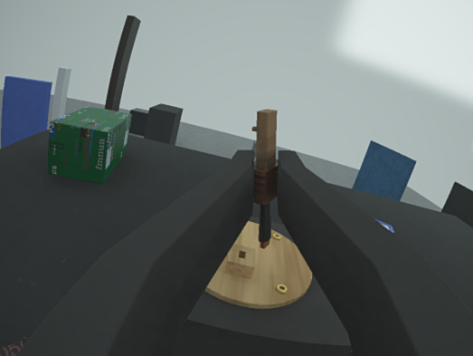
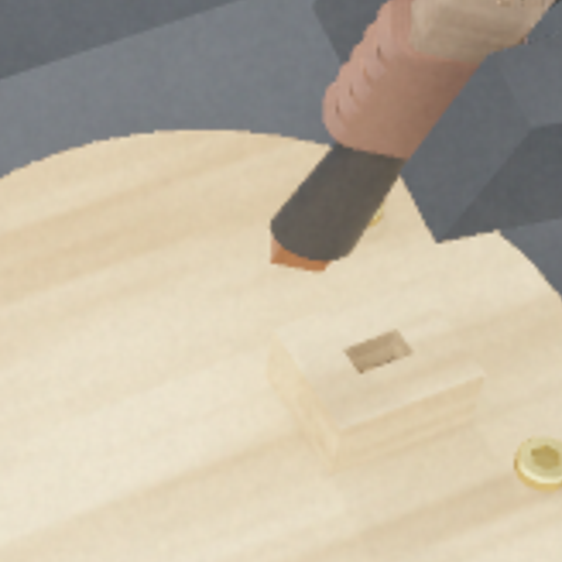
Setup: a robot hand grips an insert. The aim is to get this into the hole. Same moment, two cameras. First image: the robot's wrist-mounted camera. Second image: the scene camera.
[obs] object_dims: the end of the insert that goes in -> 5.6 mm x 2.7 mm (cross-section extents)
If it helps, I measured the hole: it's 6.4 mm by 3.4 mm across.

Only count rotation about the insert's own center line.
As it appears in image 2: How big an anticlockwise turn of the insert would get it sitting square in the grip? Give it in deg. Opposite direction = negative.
30

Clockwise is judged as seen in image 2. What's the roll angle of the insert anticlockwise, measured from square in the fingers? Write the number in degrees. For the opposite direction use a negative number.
-30
